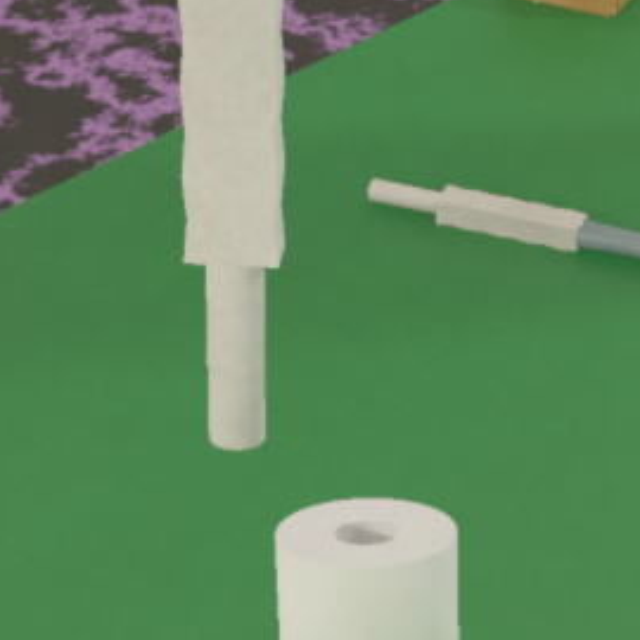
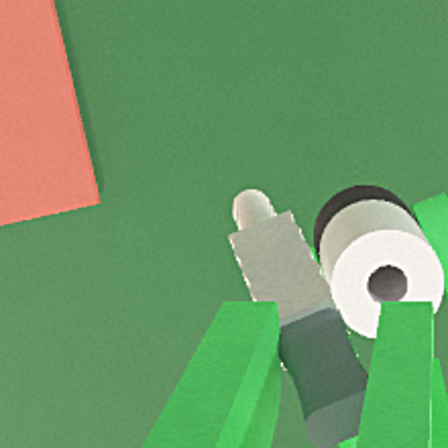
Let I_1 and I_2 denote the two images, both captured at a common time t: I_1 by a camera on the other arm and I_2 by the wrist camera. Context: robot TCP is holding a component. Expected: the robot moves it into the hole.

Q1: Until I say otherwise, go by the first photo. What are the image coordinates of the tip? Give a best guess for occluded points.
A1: [237, 439]
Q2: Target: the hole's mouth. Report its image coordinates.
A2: [366, 531]
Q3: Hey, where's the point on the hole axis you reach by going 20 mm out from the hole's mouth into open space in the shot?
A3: [358, 234]
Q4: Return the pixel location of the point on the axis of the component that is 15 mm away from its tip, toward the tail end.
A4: [234, 236]
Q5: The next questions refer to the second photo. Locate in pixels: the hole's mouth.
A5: [387, 285]
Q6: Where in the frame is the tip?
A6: [251, 207]
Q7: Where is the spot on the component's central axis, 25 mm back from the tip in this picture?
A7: [283, 278]
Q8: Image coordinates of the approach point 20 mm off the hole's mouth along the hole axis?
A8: [412, 338]
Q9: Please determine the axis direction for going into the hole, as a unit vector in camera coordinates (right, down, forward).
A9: [-0.16, -0.25, 0.95]
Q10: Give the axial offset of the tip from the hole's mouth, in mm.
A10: 1.5
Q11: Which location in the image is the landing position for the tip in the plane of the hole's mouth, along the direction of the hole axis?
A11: [250, 204]
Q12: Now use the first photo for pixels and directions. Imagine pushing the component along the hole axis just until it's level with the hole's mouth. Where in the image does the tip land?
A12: [238, 459]
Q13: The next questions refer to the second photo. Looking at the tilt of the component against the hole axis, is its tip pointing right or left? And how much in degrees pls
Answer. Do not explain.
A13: 4° left
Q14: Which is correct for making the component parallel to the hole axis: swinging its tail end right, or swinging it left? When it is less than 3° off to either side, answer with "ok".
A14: left
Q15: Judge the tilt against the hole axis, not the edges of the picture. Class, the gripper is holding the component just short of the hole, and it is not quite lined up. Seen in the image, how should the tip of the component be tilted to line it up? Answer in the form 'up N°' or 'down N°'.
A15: down 3°
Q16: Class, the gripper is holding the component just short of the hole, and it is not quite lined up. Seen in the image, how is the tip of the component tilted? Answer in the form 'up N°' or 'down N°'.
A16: up 3°
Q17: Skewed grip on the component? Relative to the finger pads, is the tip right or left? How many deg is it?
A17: 13° left
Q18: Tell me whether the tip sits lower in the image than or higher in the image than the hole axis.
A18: higher
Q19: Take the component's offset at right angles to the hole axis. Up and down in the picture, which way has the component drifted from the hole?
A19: Up
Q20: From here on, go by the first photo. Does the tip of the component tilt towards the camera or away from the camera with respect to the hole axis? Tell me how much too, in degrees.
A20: 4° away
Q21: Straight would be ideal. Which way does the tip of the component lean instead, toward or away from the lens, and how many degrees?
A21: Away from the lens, 4°
